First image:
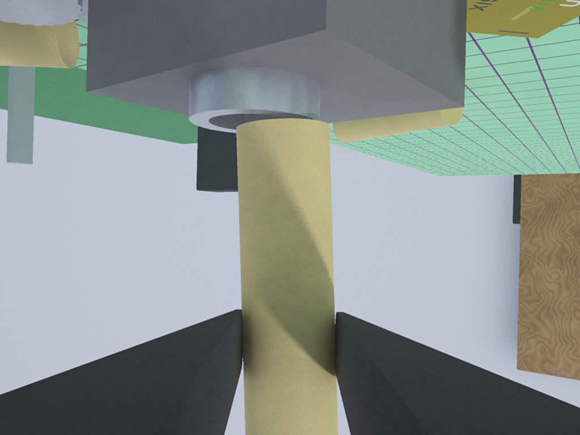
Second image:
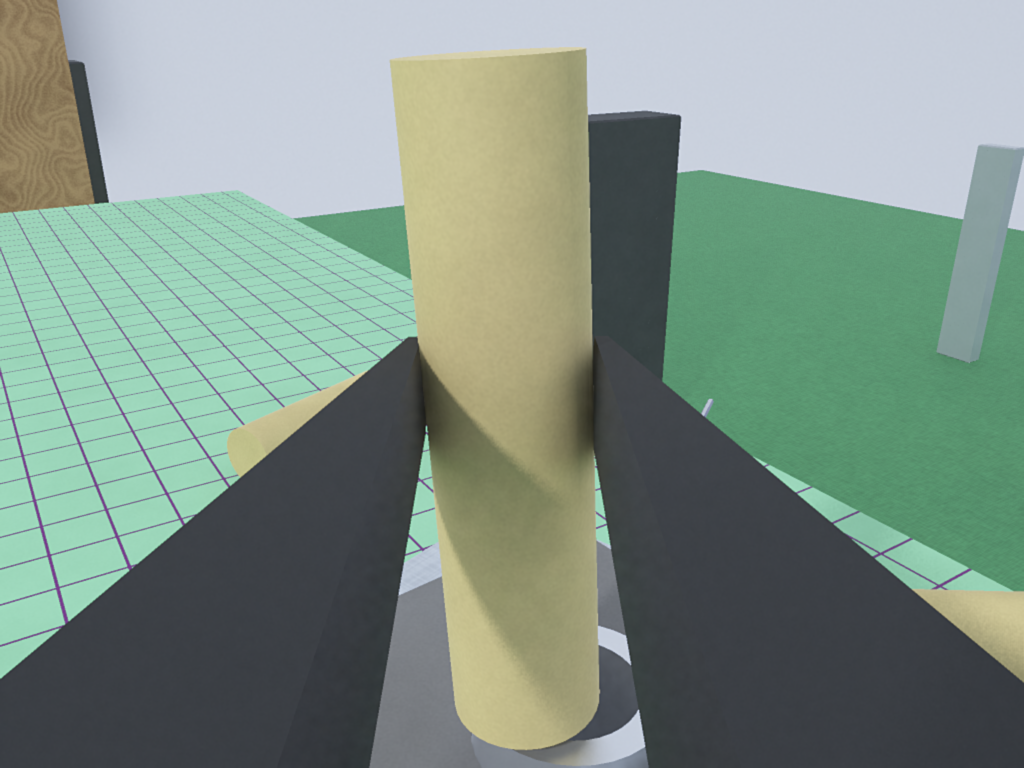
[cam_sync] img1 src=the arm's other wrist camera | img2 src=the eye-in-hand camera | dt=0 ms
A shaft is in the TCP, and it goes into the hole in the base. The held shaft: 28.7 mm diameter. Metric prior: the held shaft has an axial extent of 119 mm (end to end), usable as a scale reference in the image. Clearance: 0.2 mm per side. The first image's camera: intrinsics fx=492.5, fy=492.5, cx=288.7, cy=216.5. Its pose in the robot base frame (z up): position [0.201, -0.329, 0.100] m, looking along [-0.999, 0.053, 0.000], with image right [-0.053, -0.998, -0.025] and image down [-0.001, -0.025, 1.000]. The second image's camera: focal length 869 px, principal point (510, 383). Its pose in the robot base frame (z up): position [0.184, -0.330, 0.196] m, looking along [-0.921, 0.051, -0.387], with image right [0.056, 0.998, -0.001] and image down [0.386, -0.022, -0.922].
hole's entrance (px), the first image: (254, 123)
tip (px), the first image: (282, 127)
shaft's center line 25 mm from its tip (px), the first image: (285, 208)
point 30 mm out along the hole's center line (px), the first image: (252, 217)
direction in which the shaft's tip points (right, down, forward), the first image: [-0.03, -1.00, 0.00]
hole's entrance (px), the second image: (570, 686)
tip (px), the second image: (526, 693)
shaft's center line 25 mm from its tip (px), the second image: (520, 589)
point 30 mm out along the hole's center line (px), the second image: (574, 562)
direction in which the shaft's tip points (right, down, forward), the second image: [0.05, 0.92, 0.39]
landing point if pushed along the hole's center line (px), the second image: (526, 701)
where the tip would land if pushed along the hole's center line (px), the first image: (283, 121)

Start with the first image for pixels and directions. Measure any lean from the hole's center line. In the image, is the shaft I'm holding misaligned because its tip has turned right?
No

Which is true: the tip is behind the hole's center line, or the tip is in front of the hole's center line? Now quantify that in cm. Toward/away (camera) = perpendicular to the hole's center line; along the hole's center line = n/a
0.5 cm in front

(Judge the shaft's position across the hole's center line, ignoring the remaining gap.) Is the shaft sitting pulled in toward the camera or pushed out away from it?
Pulled in toward the camera, 5 mm.

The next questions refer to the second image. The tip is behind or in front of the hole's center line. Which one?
in front
